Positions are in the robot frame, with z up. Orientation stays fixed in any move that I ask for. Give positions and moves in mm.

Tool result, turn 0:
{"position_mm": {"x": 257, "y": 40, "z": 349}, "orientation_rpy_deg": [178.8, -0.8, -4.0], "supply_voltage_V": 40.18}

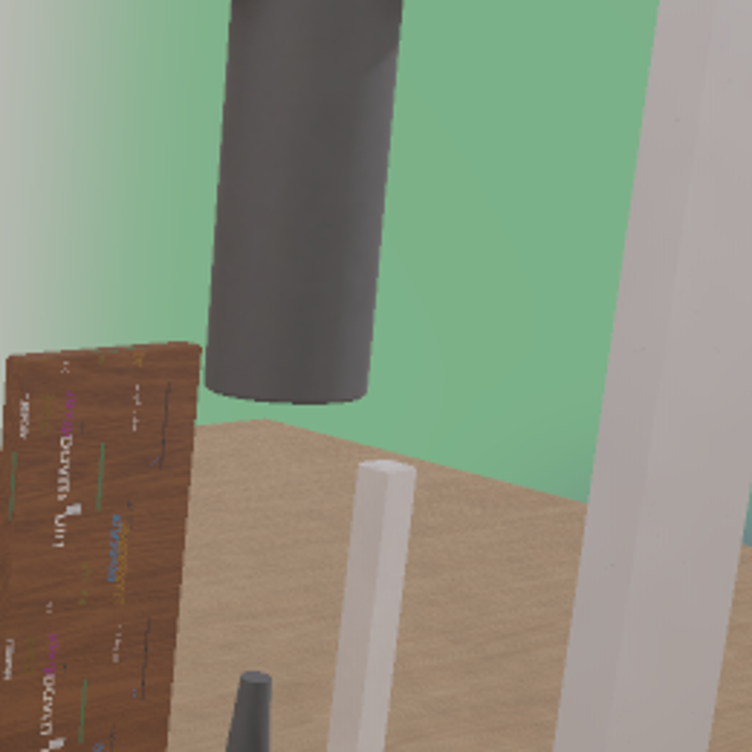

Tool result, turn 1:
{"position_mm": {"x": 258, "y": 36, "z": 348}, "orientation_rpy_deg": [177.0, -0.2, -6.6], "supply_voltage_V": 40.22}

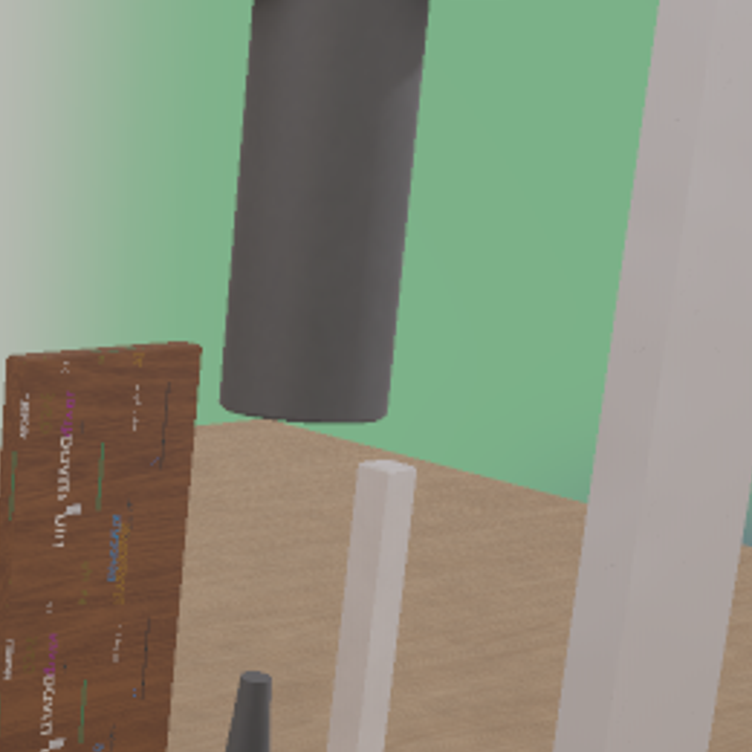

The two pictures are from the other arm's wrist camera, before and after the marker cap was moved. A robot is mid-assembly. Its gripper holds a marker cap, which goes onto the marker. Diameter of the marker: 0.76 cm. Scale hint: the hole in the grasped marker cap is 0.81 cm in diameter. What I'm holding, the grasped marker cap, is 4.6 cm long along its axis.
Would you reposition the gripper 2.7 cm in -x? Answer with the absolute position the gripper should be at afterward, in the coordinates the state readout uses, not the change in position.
{"x": 231, "y": 36, "z": 348}

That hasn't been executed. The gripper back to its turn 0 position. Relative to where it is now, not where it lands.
{"x": -1, "y": 4, "z": 1}
